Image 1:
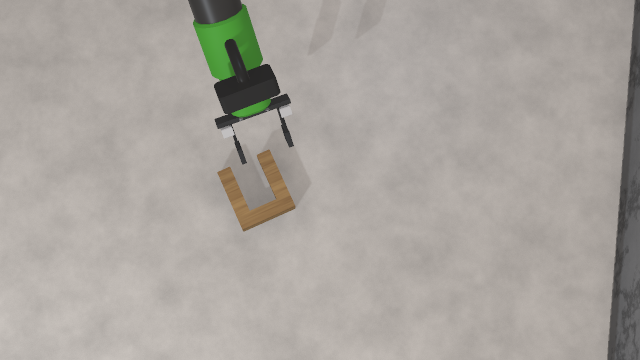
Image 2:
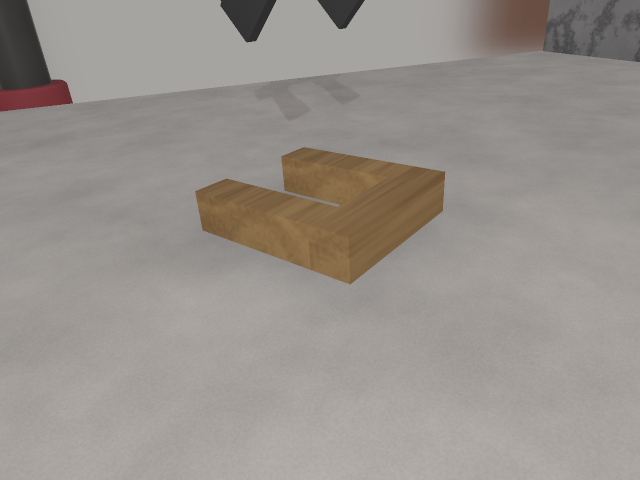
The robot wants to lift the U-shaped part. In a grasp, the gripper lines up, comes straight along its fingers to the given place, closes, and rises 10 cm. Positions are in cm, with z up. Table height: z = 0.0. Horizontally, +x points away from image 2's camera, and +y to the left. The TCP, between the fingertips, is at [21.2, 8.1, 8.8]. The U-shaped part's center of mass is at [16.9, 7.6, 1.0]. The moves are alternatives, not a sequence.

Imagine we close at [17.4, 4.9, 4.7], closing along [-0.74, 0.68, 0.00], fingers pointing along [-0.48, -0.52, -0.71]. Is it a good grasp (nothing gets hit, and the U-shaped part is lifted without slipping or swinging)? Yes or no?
No

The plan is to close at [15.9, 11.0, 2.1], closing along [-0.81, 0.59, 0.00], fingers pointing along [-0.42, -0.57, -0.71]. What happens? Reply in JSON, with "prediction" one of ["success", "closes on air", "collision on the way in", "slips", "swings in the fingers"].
{"prediction": "success"}

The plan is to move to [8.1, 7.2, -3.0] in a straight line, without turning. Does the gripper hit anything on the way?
Yes.
